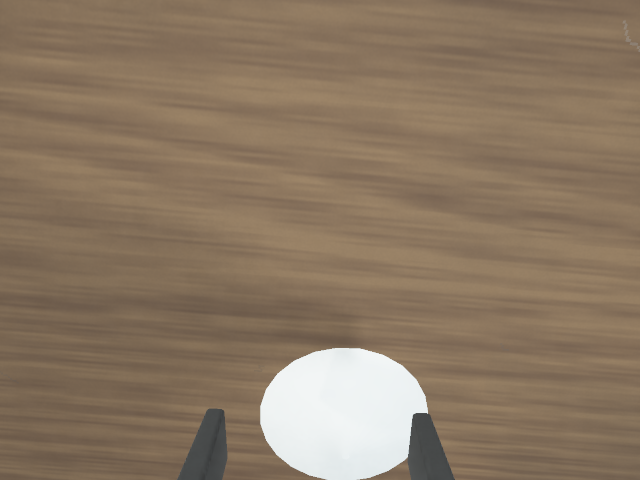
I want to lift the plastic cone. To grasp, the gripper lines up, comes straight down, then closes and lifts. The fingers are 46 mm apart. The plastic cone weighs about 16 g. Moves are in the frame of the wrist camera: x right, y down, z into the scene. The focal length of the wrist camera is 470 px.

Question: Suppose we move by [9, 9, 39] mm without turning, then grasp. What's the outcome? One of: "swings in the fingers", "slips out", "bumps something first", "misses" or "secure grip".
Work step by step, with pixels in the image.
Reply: Open fingertips: [277, 414] and [415, 417]
Their height above the table: 11 mm
Way in: clear.
The fingers overlap it by 5 mm from their tips.
They meet a corner or a slope.
That's too steep for friction to hold.
Answer: slips out

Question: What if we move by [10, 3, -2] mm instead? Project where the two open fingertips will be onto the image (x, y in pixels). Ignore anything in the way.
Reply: [264, 449] and [452, 454]
